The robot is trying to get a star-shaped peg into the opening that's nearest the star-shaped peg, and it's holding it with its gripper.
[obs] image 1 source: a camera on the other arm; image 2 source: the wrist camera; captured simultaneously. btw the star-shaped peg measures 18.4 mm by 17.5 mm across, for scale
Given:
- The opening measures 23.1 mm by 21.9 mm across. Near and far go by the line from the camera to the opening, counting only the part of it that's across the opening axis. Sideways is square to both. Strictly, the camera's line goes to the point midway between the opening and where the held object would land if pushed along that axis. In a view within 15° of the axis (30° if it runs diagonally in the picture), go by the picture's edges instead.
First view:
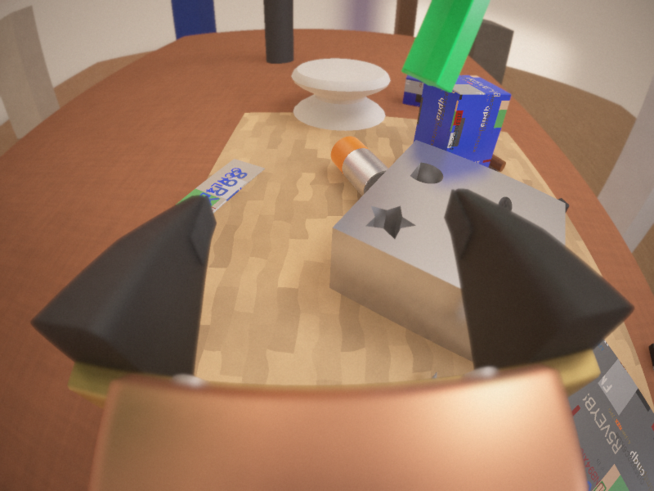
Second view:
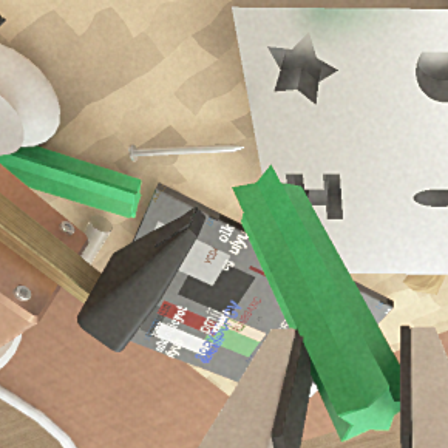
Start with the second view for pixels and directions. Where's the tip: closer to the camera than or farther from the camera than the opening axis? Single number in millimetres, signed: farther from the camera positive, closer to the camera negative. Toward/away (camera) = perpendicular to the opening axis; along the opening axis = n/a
5
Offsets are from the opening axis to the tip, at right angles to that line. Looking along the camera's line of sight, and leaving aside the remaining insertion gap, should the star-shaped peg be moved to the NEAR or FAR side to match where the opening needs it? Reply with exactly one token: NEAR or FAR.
NEAR
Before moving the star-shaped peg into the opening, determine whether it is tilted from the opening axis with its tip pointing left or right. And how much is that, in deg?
26° left
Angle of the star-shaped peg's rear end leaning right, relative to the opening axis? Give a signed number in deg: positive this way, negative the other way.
26
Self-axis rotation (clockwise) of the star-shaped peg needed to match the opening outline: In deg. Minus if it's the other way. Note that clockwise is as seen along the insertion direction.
1
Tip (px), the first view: (423, 80)
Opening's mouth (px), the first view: (389, 219)
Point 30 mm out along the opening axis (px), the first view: (400, 162)
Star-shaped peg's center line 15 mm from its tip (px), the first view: (441, 40)
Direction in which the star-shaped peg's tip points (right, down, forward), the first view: [-0.35, 0.82, 0.44]
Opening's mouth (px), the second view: (301, 70)
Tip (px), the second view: (265, 195)
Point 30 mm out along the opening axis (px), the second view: (290, 114)
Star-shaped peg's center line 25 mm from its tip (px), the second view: (298, 261)
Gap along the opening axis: 65 mm
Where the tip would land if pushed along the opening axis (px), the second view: (293, 82)
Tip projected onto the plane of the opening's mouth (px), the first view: (395, 227)
